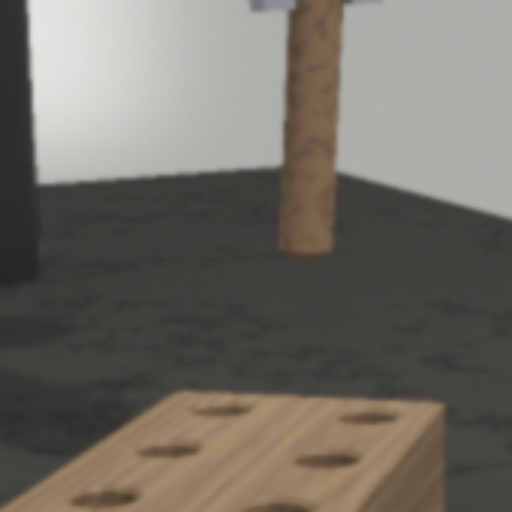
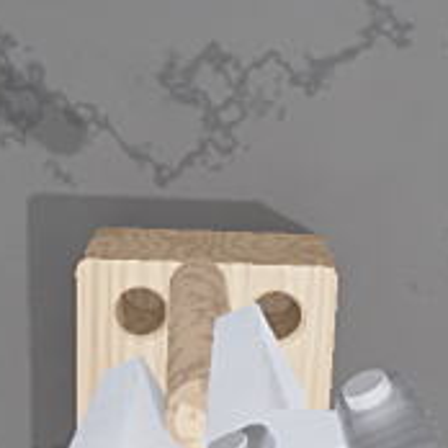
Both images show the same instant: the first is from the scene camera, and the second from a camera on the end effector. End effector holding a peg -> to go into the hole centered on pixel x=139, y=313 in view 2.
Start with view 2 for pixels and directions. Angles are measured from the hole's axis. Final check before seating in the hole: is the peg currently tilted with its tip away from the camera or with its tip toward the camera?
It is tilted with its tip 2° away from the camera.
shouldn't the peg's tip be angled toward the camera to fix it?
yes
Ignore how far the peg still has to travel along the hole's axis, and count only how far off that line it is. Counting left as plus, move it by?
11.4 mm
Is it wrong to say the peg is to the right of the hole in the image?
No
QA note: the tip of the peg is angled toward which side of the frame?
Left
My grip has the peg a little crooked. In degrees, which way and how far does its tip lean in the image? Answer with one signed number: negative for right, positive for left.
3°
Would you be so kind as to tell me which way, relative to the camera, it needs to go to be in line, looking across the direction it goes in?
Away from the camera
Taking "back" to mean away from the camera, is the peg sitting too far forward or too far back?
too far forward
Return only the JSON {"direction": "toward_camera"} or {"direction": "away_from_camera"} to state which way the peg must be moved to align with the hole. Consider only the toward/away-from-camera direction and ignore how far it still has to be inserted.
{"direction": "away_from_camera"}
